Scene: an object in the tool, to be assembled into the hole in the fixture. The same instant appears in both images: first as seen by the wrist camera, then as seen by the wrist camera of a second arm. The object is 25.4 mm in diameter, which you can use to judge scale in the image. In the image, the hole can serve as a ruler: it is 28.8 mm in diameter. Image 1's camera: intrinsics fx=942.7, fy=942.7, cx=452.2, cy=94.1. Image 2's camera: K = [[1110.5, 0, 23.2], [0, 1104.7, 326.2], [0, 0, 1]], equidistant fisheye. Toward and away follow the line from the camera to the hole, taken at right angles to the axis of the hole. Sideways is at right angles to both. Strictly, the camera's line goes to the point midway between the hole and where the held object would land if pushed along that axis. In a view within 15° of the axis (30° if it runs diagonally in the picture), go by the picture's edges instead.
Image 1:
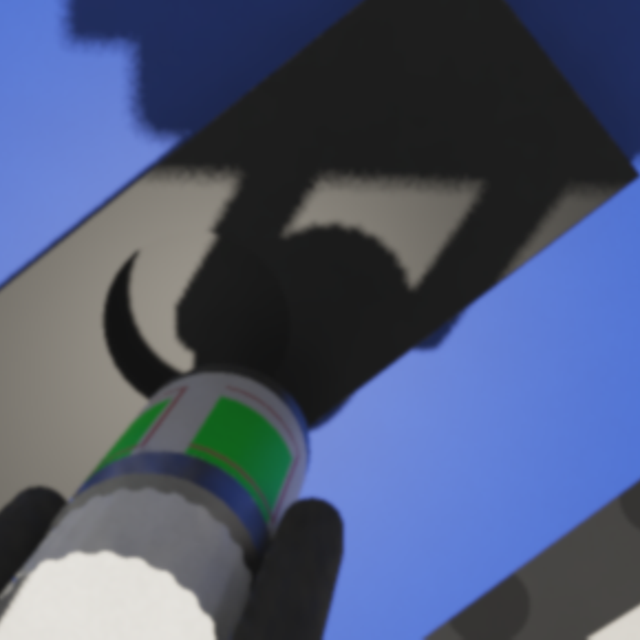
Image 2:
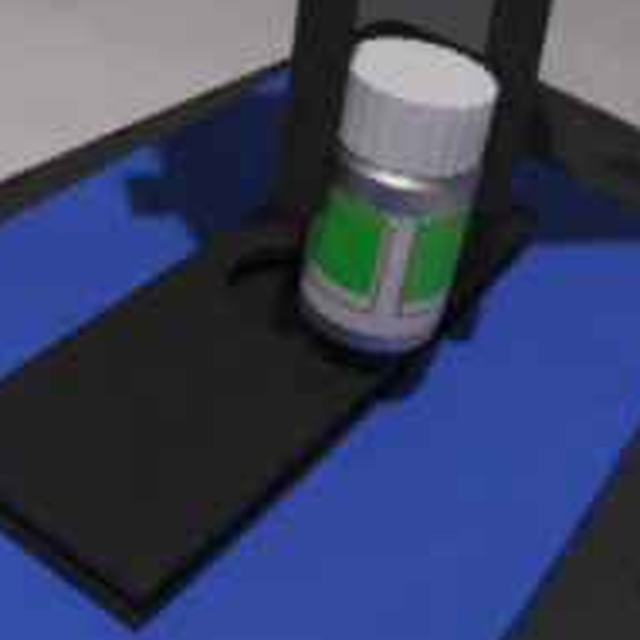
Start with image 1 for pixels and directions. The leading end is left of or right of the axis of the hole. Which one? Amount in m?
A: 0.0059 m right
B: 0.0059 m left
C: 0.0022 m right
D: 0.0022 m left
A
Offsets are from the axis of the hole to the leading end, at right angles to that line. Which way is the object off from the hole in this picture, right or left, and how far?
Right, 5.9 mm
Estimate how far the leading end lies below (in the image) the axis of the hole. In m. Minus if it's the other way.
+0.0158
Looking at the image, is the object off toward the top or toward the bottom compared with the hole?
It's off toward the bottom of the image.
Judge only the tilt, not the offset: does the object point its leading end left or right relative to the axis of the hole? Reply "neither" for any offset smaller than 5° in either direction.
neither
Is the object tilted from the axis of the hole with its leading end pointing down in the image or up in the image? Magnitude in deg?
0°
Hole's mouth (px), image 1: (196, 324)
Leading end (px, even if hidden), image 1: (227, 441)
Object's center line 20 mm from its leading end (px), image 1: (186, 515)
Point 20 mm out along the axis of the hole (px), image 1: (153, 375)
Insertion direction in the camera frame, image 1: [0.01, -0.09, 1.00]
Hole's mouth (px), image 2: (301, 289)
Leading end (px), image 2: (366, 313)
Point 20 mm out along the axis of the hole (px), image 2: (319, 201)
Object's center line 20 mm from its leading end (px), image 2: (389, 220)
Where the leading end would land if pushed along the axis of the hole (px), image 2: (359, 340)
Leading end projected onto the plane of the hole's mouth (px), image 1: (237, 423)
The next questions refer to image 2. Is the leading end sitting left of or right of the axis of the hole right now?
Right
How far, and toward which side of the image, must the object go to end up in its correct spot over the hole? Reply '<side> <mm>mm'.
left 12.7mm
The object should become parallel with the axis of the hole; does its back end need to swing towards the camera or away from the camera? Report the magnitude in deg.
0°
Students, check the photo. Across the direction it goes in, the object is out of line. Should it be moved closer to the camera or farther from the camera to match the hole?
Farther
